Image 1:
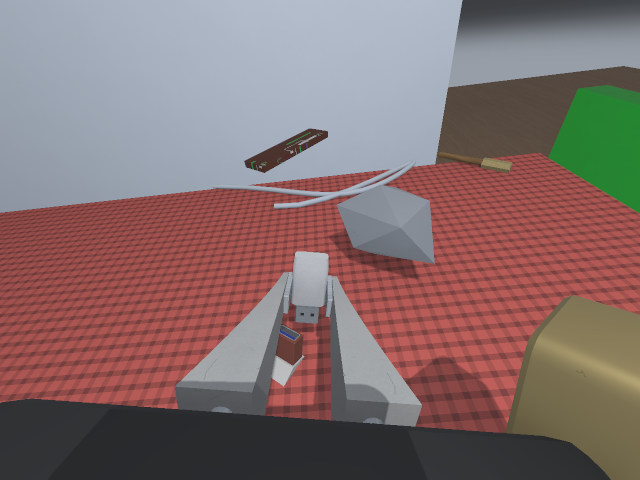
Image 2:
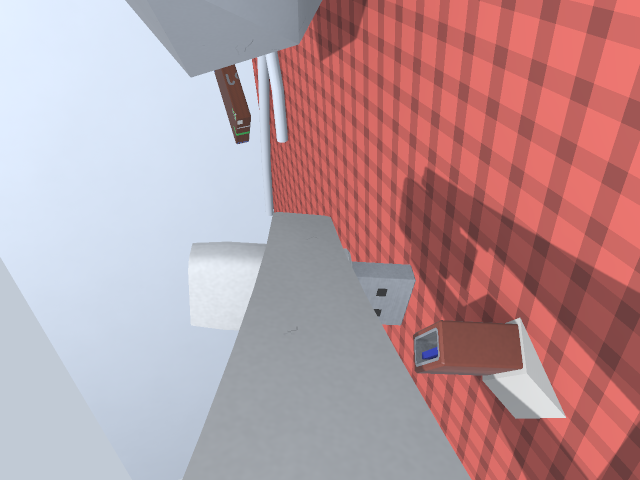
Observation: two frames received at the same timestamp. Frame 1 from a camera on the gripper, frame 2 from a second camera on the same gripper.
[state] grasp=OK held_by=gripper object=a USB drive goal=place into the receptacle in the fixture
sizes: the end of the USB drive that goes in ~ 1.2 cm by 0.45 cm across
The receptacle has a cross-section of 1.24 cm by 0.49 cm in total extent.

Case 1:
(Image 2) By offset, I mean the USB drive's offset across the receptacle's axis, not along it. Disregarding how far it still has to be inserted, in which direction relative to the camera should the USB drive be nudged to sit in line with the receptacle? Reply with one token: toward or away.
away
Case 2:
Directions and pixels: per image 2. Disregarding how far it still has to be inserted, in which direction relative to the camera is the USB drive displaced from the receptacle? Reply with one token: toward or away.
toward
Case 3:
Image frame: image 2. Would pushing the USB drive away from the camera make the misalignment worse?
No
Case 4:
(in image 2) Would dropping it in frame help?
Yes
